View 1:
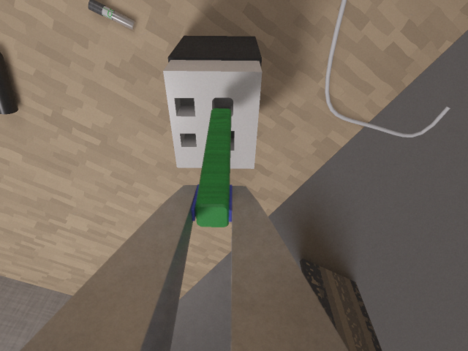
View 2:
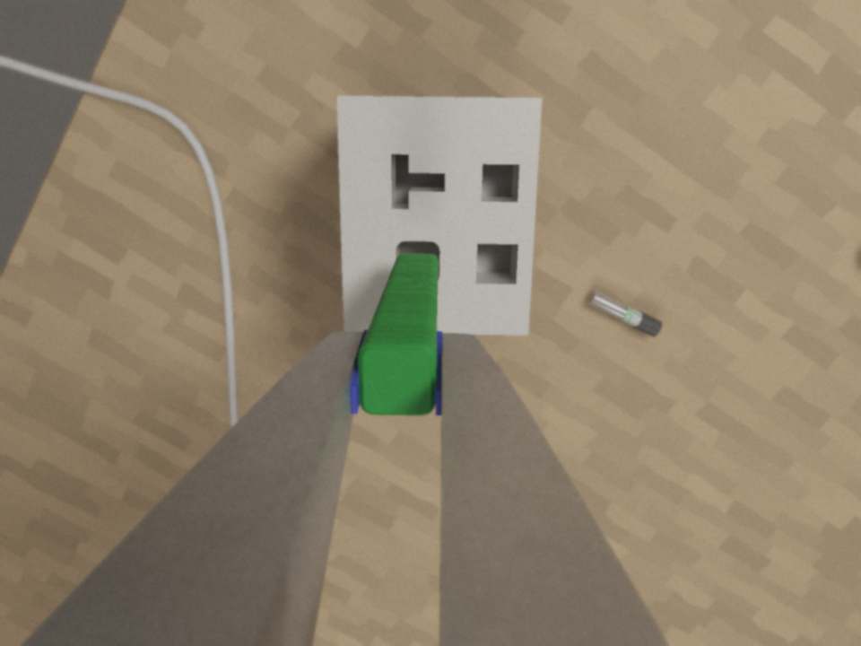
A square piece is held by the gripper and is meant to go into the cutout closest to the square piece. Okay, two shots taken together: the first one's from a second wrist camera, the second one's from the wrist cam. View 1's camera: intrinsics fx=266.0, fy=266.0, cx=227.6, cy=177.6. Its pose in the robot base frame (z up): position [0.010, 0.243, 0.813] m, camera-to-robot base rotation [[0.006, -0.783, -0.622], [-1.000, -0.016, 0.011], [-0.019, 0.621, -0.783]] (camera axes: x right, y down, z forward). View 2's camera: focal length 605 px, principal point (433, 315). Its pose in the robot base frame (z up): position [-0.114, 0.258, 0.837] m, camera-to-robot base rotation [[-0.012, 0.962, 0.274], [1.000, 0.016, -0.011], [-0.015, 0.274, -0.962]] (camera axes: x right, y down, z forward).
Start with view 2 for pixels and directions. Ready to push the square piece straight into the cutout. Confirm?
Yes. It's lined up and straight, so guide it straight in.
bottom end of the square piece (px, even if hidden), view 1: (221, 117)
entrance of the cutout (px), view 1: (222, 107)
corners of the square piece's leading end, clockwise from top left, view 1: (212, 109), (230, 109), (230, 125), (212, 125)
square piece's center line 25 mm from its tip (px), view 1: (219, 135)
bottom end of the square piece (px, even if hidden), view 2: (417, 274)
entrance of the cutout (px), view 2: (417, 263)
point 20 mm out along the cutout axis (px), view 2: (415, 274)
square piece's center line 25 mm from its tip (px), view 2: (413, 291)
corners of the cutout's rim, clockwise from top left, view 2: (395, 240), (440, 241), (439, 285), (395, 284)
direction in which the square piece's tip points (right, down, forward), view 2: [0.01, -0.27, 0.96]
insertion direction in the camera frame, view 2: [0.01, -0.27, 0.96]
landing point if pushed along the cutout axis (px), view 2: (418, 264)
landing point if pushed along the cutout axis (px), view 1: (222, 107)
